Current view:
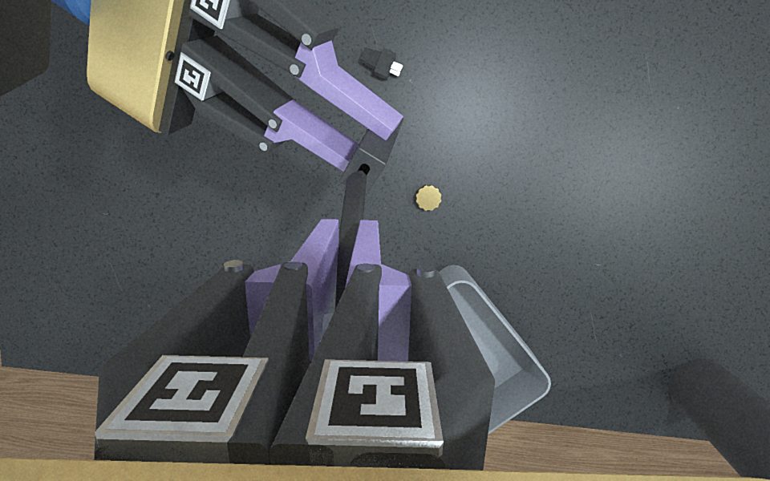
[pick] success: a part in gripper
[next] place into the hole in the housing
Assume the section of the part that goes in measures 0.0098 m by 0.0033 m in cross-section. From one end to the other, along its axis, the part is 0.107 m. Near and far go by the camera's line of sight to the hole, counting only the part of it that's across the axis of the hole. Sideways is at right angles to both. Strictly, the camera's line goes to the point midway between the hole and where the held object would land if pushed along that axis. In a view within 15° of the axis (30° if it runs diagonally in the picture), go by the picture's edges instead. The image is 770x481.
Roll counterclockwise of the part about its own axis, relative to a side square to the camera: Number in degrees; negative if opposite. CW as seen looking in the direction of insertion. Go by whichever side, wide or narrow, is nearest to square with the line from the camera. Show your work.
Across its leading end, its midline runs from [351, 175] to [363, 171]
Square to the camera, that would run from [350, 172] to [363, 174]
So it's rolled about 27° counterclockwise
So: 27
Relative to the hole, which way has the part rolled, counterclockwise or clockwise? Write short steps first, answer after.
Across its leading end, its midline runs from [351, 175] to [363, 171]
Matched to the hole, that would run from [354, 177] to [360, 168]
So it's rolled about 42° clockwise
So: Clockwise
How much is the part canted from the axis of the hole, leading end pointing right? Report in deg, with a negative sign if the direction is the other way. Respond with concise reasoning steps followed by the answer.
Leading end at [357, 173]
50 mm back along its center line: [348, 253]
If it were straight, that would be at [325, 237]
The difference has a component of 27.8 px right
At about 2.71 px/mm, that's 27.8 / 2.71 = 10.3 mm
Its rear end leans asin(10.3 / 50) = 12° that way, so its leading end points left
So: -12
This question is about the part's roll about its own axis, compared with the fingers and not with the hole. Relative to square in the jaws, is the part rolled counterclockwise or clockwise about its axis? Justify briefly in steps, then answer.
Across its leading end, its midline runs from [351, 175] to [363, 171]
Square in the fingers, that would run from [350, 173] to [363, 173]
So it's rolled about 20° counterclockwise
So: Counterclockwise
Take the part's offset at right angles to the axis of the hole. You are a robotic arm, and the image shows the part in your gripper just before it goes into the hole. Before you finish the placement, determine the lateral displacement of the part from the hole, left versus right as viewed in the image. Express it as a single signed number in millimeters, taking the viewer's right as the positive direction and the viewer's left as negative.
-1.9 mm
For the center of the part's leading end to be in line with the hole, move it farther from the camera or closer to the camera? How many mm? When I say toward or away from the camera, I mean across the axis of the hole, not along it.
Farther, 0.1 mm
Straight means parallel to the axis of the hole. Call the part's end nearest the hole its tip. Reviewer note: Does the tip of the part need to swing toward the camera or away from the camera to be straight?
The tip needs to swing 4° away from the camera.
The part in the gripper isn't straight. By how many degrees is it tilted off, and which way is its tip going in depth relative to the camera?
4°, tip toward the camera
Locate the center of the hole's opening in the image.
[361, 173]
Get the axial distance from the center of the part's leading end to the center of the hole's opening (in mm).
1.9 mm
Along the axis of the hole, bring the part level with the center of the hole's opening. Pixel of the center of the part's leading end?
[358, 171]
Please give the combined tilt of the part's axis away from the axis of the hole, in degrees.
12 degrees
